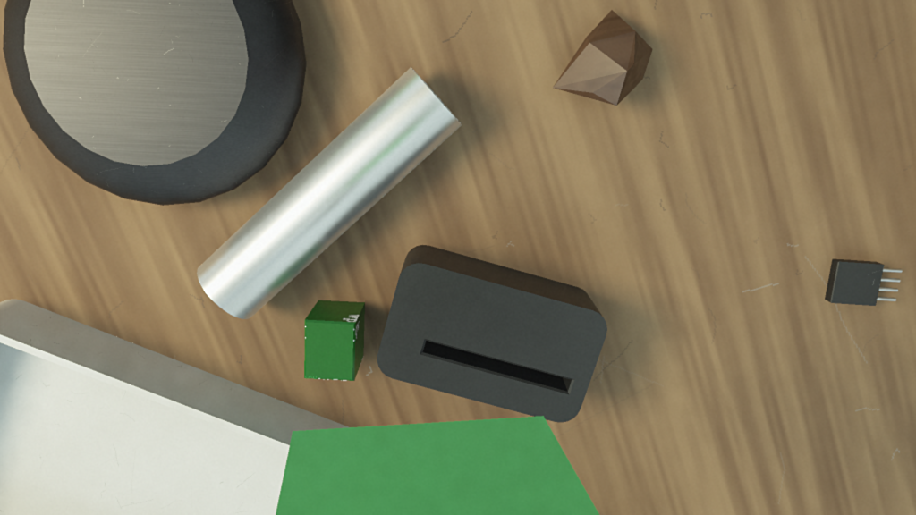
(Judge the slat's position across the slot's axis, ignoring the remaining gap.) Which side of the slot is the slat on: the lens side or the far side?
the lens side

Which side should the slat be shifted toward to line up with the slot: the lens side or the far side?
the far side

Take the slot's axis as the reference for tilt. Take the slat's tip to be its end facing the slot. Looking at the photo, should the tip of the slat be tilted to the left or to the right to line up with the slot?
To the right.

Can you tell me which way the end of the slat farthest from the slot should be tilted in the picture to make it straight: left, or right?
Left

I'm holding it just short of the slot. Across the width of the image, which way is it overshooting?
To the left.

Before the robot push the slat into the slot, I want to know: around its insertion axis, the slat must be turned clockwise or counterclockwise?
Clockwise
